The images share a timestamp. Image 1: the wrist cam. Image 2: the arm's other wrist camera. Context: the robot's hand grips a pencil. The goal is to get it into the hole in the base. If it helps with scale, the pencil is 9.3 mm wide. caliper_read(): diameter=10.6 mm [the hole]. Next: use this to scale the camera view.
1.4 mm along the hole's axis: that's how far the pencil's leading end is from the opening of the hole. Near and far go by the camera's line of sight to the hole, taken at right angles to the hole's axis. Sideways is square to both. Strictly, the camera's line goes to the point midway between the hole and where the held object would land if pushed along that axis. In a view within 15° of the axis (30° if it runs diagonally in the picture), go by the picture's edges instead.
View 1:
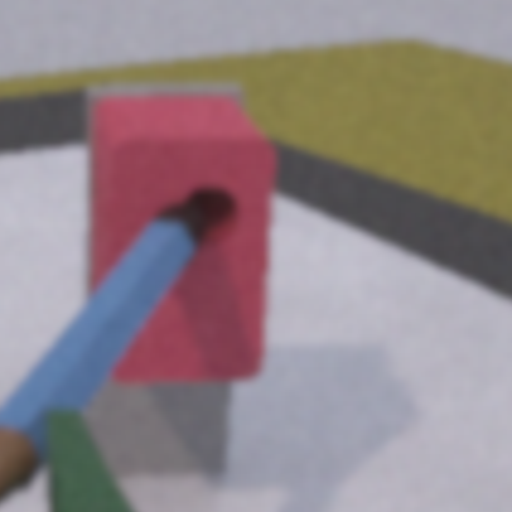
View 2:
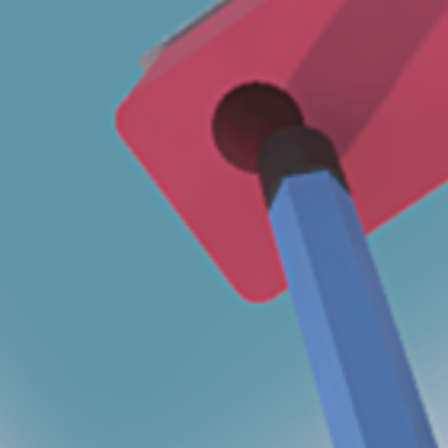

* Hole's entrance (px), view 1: (208, 215)
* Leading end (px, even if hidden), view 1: (181, 227)
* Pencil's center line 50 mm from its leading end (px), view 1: (100, 334)
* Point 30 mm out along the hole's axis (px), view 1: (240, 272)
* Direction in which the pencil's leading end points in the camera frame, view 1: [0.32, -0.33, 0.89]
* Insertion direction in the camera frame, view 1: [-0.03, -0.33, 0.94]
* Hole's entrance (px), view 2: (258, 128)
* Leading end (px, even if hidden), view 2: (295, 158)
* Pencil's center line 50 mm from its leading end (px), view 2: (376, 416)
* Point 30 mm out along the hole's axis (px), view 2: (231, 189)
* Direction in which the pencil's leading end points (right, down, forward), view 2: [-0.24, -0.58, 0.78]
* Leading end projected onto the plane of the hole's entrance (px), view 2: (296, 155)
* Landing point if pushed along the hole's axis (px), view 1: (179, 225)
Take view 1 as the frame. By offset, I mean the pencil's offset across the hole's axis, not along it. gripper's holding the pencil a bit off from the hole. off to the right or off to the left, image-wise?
to the left
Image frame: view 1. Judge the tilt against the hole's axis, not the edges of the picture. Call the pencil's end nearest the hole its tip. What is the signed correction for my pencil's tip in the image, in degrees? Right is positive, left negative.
-19°
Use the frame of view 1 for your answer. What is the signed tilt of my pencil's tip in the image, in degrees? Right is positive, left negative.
19°
